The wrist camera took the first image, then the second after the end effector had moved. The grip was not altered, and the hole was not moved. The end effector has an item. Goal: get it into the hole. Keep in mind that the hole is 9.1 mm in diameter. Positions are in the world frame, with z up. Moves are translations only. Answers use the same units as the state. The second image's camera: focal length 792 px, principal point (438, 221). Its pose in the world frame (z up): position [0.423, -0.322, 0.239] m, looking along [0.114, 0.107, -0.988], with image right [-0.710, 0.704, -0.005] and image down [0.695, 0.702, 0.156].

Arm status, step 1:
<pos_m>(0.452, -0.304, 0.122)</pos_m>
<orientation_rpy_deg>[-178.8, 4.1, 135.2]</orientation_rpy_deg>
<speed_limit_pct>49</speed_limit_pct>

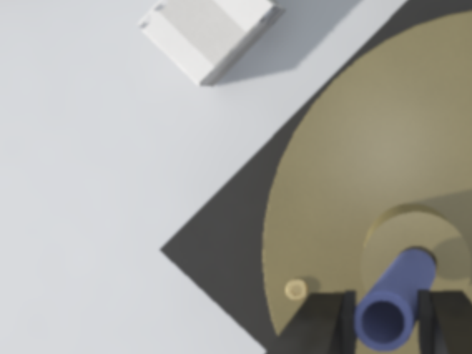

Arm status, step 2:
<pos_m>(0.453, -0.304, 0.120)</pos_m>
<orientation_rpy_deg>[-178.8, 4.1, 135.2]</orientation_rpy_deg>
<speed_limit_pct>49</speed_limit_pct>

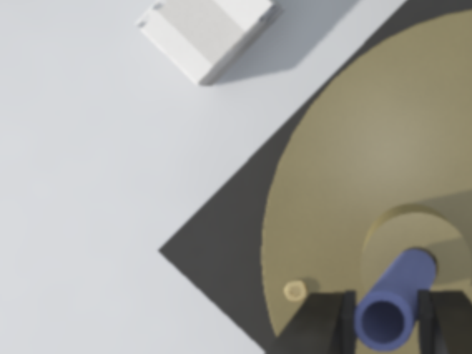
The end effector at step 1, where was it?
(0.452, -0.304, 0.122)

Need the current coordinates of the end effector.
(0.453, -0.304, 0.120)
